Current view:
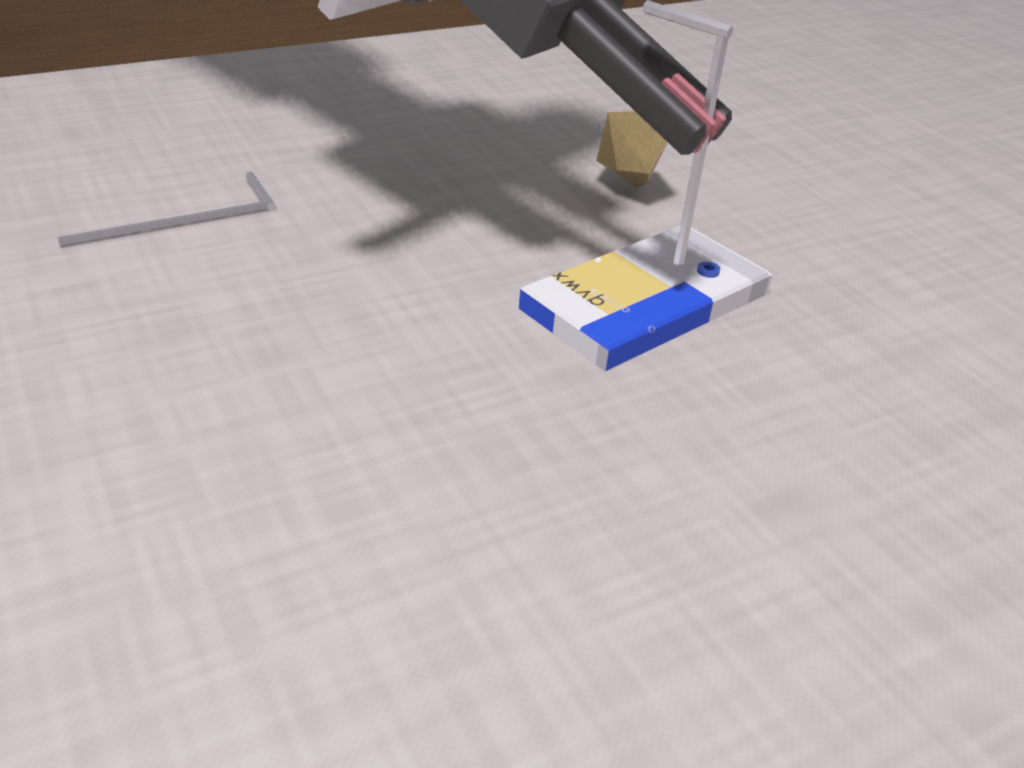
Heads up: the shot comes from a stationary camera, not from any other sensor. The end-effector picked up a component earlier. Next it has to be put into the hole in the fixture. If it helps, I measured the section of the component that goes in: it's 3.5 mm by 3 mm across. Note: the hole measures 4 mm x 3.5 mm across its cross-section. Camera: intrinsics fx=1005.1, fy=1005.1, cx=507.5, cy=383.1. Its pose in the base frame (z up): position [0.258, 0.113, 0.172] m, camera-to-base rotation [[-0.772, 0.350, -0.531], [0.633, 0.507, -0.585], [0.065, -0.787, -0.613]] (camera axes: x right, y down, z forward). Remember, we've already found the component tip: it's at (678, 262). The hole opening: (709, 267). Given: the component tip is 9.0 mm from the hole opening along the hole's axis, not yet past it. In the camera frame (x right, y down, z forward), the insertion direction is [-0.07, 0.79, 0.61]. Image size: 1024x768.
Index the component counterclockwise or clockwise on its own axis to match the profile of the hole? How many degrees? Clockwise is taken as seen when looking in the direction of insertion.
Hard to tell from this view: probably between 34° clockwise and 6° counterclockwise. A closer look or another angle would help.
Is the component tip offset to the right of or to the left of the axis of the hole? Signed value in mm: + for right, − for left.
-9
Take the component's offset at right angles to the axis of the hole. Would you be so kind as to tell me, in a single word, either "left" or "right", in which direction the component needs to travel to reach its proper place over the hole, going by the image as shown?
right
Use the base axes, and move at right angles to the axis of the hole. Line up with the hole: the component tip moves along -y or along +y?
-y
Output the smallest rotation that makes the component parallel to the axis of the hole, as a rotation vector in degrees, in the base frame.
[0, 0, 0]
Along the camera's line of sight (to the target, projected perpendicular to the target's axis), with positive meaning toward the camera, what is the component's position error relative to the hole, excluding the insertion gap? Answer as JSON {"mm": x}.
{"mm": 16}
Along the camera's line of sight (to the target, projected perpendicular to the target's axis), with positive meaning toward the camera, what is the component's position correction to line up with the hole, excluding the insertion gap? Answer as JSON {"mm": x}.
{"mm": -16}
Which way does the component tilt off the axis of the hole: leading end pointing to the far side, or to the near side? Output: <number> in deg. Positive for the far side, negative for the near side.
0
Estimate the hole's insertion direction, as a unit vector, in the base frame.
[0.00, 0.00, -1.00]
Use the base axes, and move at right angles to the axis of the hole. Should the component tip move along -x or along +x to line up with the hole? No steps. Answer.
-x
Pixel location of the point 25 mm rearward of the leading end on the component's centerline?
(693, 186)
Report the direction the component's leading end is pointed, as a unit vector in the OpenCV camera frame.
[-0.07, 0.79, 0.61]
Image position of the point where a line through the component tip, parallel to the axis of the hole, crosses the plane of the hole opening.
(673, 287)
